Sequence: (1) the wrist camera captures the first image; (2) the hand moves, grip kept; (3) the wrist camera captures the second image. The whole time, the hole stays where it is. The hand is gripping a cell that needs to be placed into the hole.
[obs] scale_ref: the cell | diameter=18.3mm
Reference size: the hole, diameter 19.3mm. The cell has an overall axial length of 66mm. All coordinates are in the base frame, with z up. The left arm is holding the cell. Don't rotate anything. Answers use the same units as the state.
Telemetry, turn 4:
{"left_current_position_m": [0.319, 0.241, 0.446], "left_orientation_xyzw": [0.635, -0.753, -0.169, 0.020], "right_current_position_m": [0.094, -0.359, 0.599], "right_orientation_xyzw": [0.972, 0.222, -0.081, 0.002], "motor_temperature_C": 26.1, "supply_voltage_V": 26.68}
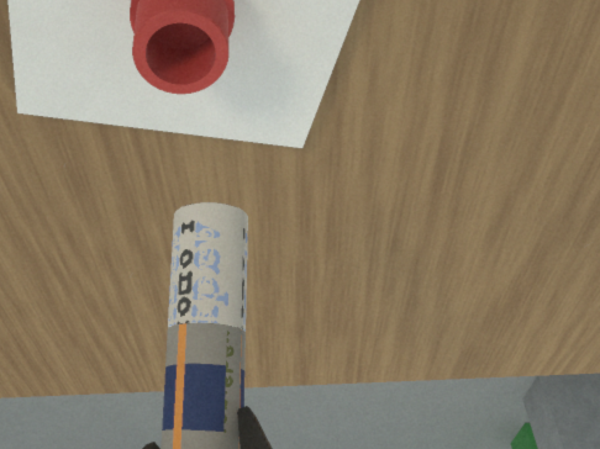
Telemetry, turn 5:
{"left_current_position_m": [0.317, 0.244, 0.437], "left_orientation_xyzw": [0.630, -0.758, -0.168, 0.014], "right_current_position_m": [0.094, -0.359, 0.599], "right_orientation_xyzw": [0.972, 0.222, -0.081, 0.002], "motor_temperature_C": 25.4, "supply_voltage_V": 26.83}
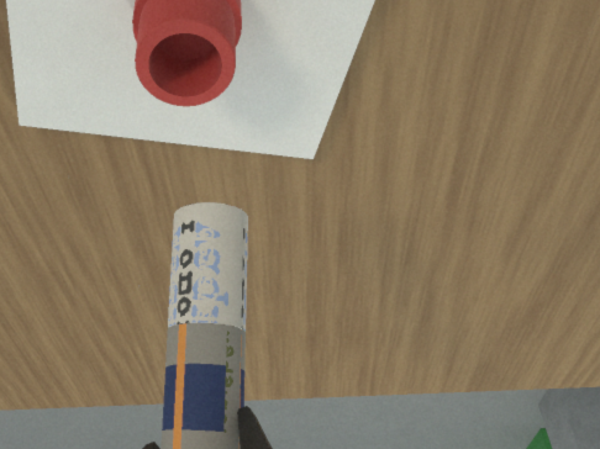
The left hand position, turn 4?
[0.319, 0.241, 0.446]
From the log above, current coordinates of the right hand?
[0.094, -0.359, 0.599]
